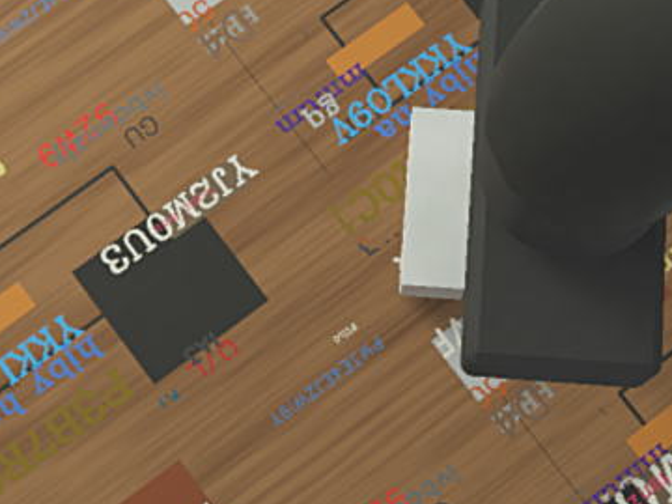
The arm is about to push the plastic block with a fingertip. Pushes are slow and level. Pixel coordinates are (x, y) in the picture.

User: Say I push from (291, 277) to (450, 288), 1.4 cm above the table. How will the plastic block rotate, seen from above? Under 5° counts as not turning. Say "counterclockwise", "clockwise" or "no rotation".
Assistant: counterclockwise
